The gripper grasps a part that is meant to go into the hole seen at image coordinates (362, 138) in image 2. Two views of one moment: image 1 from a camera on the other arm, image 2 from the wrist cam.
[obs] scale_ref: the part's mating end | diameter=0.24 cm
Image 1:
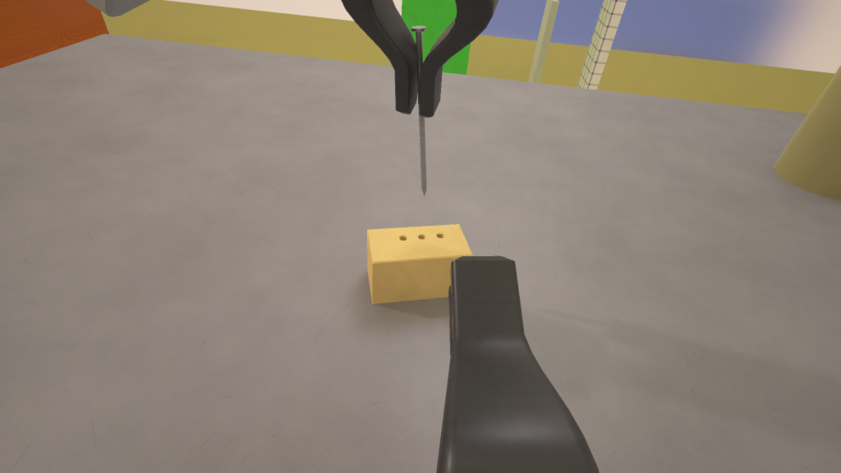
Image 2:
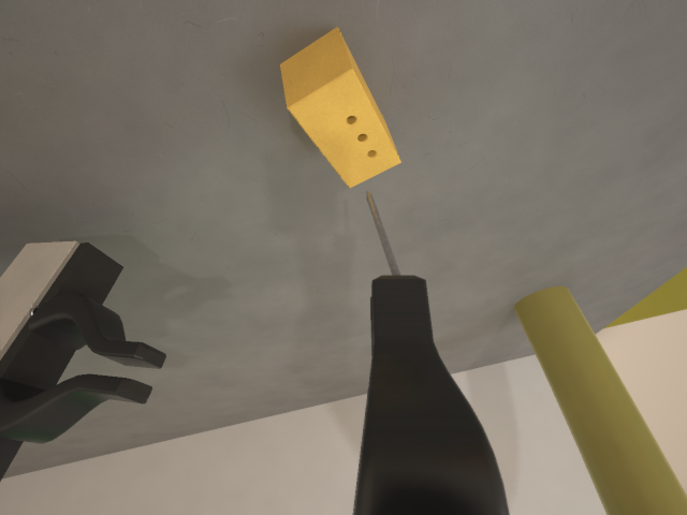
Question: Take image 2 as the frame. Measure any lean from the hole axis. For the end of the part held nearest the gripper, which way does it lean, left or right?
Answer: right
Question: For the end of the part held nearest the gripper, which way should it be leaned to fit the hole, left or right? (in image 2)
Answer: left
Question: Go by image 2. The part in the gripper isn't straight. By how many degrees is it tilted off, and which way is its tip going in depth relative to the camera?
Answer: 6°, tip away from the camera
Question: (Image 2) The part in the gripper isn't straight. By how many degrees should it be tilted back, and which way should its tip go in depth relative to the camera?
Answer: 6°, tip toward the camera
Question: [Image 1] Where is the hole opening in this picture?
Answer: (421, 236)
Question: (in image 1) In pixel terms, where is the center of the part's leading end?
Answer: (424, 196)
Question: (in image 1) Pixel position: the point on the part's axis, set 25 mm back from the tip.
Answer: (422, 145)
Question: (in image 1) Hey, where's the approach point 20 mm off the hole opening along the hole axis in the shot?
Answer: (425, 203)
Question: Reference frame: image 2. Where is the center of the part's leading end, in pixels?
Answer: (367, 190)
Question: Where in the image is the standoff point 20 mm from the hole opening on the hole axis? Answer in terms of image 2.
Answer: (374, 174)
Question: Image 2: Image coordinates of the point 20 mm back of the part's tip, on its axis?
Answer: (381, 232)
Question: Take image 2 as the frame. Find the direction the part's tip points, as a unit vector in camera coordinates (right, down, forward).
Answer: [-0.19, -0.76, 0.62]
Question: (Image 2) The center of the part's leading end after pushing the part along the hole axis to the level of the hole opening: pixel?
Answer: (352, 140)
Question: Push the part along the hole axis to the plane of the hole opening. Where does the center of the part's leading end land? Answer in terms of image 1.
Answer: (419, 241)
